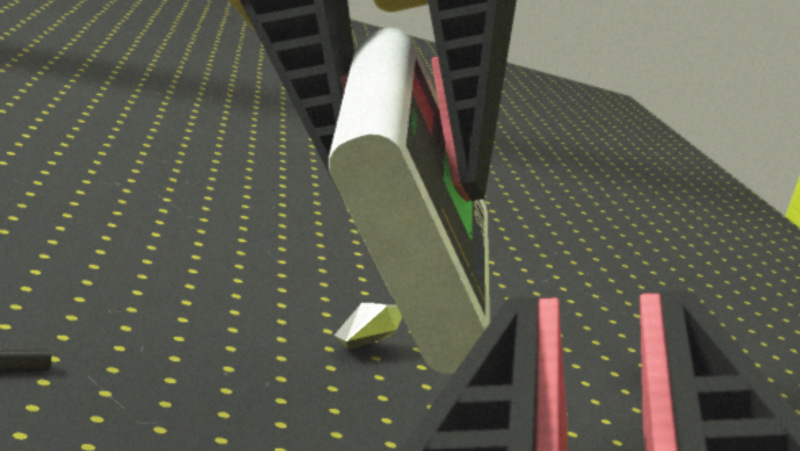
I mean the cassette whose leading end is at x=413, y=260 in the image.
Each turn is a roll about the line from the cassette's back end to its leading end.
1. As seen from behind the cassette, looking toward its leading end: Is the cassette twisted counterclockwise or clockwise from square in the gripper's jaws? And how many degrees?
clockwise, 10 deg
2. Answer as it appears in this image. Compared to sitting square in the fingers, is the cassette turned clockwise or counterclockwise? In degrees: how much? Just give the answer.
counterclockwise, 10 deg
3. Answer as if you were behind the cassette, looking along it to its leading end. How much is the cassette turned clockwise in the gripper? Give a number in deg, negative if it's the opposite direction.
10
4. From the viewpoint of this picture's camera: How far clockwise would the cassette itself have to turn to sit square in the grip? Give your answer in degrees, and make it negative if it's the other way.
10
